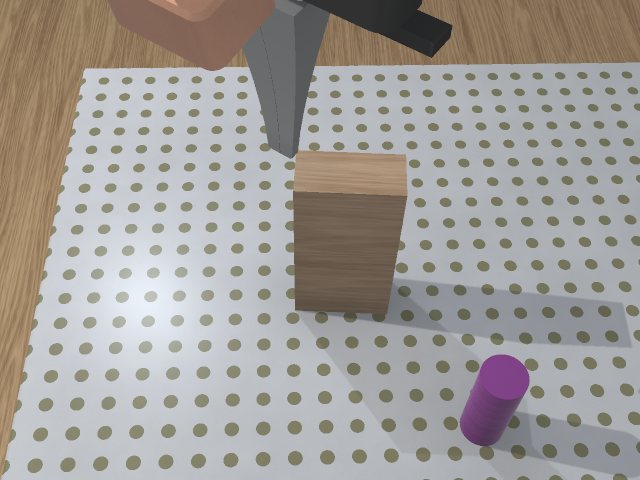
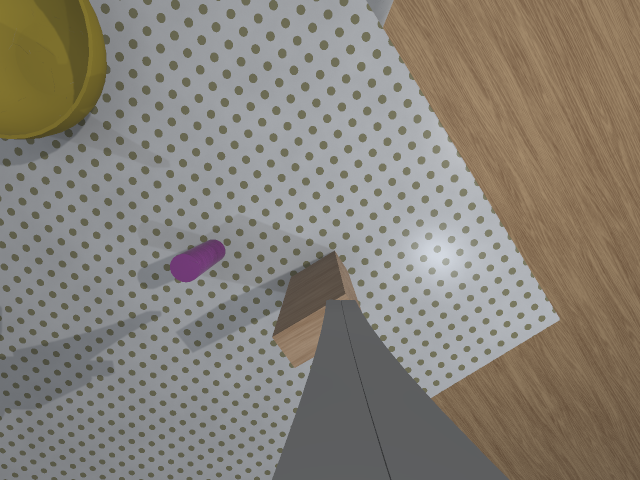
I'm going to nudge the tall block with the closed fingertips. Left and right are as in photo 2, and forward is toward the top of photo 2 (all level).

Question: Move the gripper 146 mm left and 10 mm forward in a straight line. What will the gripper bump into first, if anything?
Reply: Nothing
